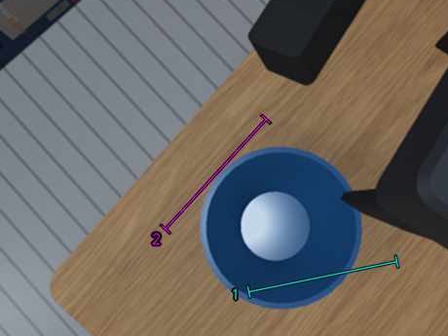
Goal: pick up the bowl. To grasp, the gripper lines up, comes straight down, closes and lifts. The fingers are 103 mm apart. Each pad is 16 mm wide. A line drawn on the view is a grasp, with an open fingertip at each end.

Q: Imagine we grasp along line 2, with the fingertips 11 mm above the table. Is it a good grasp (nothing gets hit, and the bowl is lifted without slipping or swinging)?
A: No.
